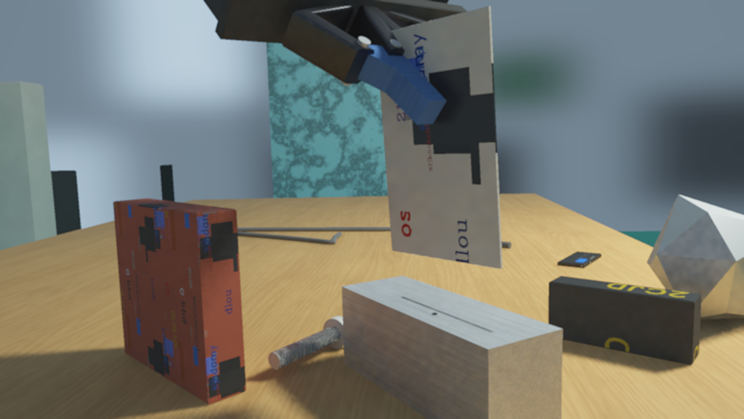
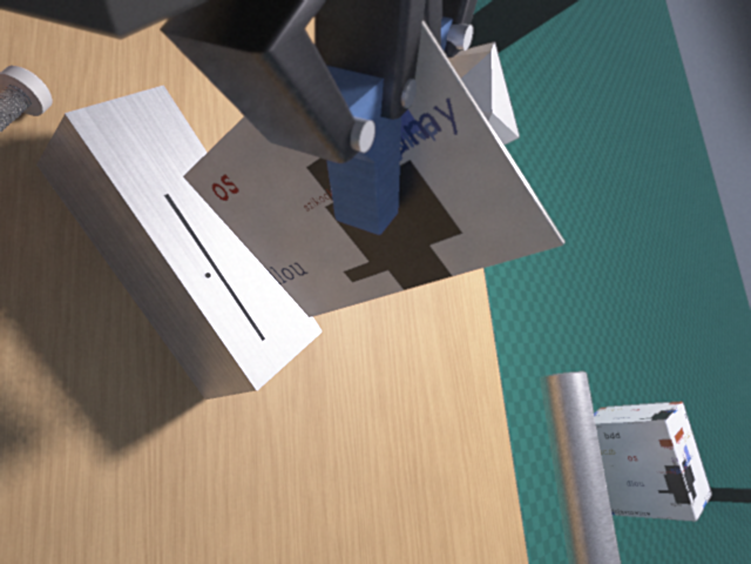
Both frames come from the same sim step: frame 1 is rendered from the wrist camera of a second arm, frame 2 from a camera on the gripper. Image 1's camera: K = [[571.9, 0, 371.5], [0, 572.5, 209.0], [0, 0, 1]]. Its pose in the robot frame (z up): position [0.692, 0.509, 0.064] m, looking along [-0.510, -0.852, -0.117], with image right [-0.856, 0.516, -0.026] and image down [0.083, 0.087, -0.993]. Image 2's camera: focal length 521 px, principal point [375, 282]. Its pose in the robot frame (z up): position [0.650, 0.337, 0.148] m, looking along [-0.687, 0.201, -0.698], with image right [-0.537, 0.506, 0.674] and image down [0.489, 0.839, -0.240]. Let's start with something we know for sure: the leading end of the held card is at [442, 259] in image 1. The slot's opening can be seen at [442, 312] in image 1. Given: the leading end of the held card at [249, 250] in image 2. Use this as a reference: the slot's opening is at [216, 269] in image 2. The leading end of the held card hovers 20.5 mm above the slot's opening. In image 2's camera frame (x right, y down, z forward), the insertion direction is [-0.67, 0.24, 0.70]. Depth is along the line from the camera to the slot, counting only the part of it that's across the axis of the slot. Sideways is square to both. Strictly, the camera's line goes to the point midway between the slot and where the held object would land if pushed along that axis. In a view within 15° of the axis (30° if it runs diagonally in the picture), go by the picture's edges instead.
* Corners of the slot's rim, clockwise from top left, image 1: [400, 297], [404, 296], [493, 331], [489, 332]
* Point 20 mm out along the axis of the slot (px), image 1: [441, 260]
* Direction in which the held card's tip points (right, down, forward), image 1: [0.08, 0.99, 0.15]
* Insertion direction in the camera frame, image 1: [0.03, 0.99, 0.12]
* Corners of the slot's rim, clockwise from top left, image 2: [164, 196], [169, 194], [265, 337], [261, 340]
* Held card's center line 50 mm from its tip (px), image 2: [355, 192]
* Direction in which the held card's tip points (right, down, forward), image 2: [-0.64, 0.21, 0.74]
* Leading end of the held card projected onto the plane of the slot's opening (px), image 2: [217, 268]
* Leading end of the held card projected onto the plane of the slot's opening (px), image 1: [442, 312]
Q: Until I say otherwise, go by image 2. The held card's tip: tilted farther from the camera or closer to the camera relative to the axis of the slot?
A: Farther
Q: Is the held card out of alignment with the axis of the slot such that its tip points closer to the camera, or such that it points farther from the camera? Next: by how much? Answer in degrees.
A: Farther, 4°
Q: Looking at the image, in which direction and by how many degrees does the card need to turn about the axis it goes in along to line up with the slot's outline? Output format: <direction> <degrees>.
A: clockwise 10
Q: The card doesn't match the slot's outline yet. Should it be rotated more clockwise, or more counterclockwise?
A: It should be rotated more clockwise.
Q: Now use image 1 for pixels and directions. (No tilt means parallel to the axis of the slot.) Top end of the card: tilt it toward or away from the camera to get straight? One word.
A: away
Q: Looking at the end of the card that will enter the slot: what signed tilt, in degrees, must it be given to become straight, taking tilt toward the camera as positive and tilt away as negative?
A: 2°
